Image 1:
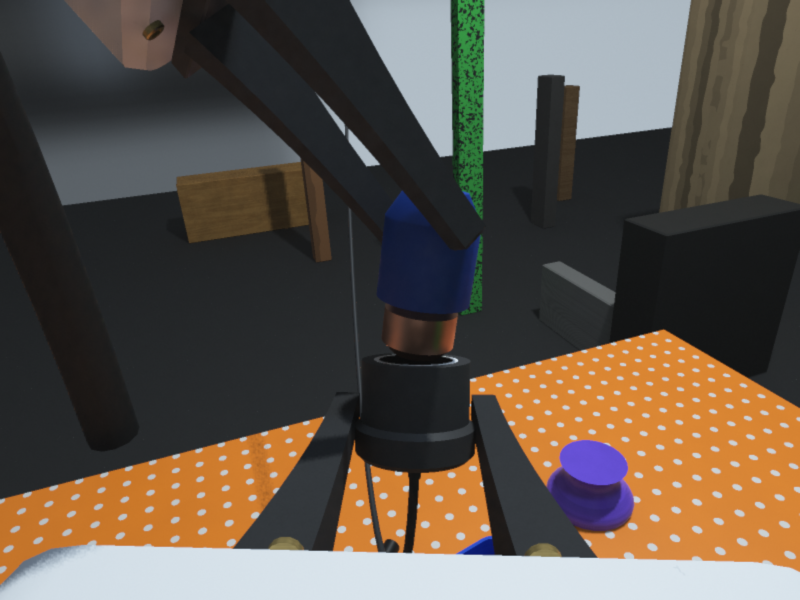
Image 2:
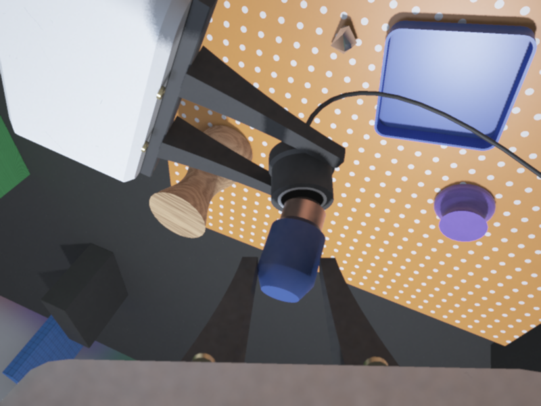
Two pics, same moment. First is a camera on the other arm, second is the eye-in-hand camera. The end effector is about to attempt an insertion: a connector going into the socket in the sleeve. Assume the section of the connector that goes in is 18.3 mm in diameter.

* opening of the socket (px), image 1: (415, 359)
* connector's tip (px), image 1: (415, 351)
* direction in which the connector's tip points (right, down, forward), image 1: [-0.12, 0.95, 0.28]
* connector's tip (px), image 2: (306, 205)
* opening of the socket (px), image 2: (302, 200)
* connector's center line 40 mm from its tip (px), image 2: (280, 292)
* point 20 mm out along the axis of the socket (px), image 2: (302, 242)
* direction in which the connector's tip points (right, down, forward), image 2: [0.29, -0.82, 0.48]
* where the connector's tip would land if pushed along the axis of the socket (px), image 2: (306, 201)
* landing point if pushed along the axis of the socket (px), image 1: (415, 358)
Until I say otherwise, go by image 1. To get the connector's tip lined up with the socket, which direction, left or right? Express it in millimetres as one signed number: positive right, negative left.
0
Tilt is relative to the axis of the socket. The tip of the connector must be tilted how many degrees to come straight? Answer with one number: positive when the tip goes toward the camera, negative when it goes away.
+14°
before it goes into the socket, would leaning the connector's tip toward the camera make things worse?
no
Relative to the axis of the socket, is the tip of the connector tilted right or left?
left
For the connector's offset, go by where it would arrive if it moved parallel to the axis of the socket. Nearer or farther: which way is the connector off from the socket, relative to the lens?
Farther
